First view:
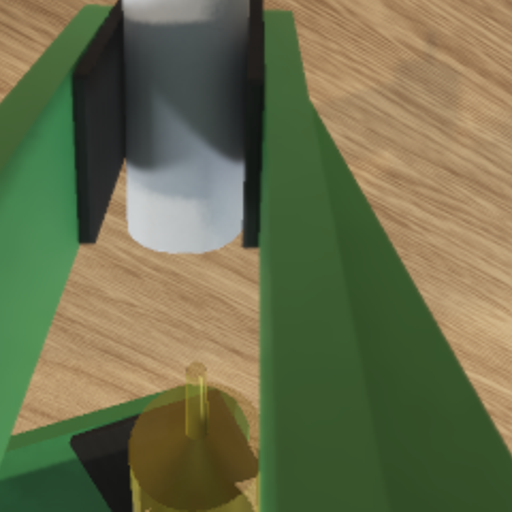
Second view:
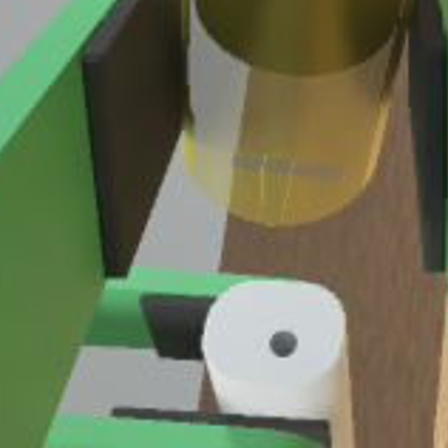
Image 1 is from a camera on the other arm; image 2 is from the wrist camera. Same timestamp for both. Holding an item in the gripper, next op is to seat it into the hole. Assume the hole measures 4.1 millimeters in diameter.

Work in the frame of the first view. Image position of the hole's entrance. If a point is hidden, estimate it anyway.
[176, 205]

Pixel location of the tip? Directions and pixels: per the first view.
[195, 369]

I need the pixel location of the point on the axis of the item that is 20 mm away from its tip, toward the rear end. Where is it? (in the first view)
[198, 454]

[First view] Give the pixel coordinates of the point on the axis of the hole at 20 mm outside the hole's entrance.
[176, 321]

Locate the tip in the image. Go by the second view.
[271, 216]

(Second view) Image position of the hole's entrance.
[283, 343]

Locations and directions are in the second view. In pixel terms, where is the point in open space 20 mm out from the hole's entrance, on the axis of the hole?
[272, 274]

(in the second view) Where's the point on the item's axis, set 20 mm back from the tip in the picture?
[283, 121]

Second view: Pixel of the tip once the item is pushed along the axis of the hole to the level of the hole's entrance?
[287, 323]

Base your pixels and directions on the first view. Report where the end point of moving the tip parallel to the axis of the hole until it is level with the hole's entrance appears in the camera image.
[197, 205]

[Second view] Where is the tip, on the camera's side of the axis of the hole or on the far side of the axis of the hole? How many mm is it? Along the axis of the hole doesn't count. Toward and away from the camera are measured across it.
3 mm to the far side

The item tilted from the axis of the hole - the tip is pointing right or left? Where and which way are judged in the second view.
Left

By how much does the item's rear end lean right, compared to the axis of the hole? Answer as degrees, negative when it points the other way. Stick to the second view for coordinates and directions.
8

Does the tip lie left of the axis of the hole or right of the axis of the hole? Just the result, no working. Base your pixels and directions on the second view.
Right
